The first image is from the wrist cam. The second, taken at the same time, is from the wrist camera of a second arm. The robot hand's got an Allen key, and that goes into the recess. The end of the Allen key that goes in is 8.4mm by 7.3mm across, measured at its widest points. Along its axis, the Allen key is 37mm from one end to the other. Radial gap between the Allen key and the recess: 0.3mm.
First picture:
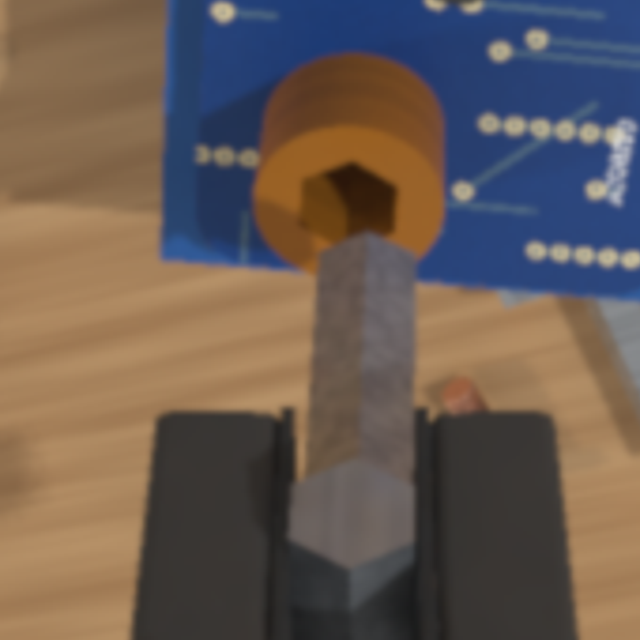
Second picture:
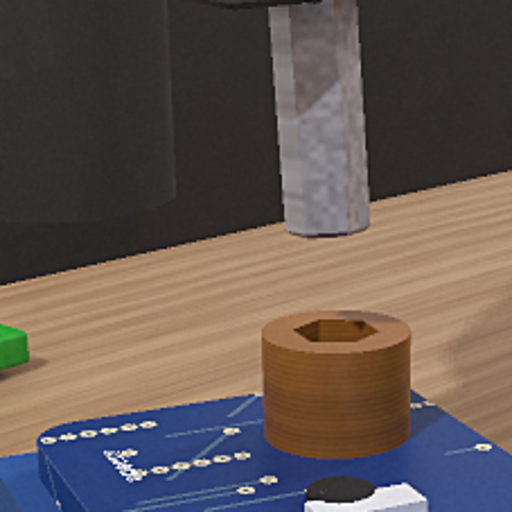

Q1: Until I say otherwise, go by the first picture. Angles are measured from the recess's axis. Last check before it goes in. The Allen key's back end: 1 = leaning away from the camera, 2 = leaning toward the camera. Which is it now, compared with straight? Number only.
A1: 1
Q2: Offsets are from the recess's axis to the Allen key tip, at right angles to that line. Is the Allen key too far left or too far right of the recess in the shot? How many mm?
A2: Right, 1.8 mm
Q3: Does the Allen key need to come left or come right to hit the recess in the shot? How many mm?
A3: Left, 1.8 mm
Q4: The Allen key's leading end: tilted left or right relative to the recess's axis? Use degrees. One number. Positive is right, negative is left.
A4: -1
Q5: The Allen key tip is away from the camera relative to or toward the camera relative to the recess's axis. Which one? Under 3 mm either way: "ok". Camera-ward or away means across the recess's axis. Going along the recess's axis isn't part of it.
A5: ok
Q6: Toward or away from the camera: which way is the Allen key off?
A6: Toward the camera
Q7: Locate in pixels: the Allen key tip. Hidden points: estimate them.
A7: (367, 268)
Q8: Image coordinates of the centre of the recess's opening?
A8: (348, 206)
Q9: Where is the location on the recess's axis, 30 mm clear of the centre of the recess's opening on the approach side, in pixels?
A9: (330, 463)
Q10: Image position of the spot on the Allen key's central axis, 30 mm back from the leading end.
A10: (355, 589)
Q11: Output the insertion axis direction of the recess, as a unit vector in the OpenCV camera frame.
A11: [0.04, -0.60, 0.80]
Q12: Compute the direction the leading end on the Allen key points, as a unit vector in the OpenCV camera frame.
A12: [0.03, -0.68, 0.73]
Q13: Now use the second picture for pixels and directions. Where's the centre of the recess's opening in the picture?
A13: (336, 330)
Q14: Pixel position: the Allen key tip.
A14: (328, 233)
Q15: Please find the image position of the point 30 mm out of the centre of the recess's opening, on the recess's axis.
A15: (332, 31)
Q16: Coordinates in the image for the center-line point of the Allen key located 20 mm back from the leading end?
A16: (314, 24)
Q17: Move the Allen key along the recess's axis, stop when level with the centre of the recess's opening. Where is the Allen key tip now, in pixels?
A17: (330, 338)
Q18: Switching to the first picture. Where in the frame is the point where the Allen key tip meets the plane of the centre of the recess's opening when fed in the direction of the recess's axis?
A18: (372, 185)
